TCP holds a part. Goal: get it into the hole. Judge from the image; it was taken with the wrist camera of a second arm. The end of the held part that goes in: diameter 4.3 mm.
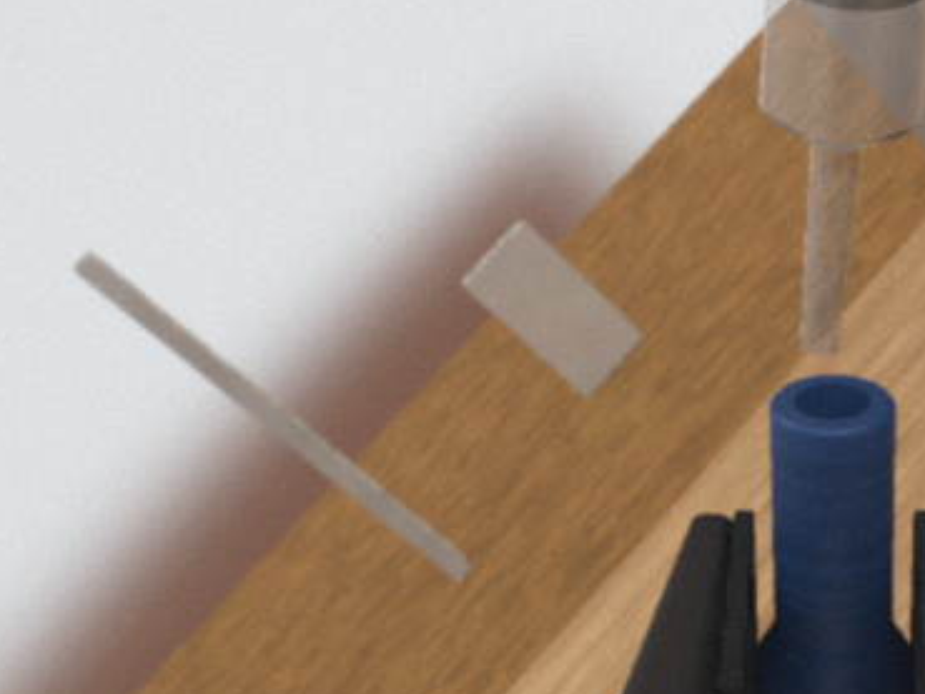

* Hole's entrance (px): [832, 400]
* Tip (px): [819, 344]
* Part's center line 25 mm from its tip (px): [842, 87]
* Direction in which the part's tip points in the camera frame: [-0.08, 0.81, 0.58]
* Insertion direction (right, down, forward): [0.00, 0.90, 0.43]
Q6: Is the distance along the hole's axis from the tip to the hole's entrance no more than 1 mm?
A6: Yes
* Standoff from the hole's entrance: 0.5 mm
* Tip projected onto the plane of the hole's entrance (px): [819, 349]
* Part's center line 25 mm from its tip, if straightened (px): [817, 66]
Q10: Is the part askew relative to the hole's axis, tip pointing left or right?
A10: Left
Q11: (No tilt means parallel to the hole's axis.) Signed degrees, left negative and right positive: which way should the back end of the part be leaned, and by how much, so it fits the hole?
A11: -5°
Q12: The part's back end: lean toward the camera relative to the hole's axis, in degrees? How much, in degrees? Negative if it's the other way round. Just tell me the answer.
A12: 10
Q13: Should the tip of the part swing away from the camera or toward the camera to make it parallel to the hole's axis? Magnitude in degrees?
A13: Toward, 10 deg
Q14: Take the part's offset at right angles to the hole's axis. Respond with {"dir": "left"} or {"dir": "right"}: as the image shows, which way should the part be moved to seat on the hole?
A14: {"dir": "right"}
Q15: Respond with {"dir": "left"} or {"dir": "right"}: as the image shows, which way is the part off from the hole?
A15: {"dir": "left"}
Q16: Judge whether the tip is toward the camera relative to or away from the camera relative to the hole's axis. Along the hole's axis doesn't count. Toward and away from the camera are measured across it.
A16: Away
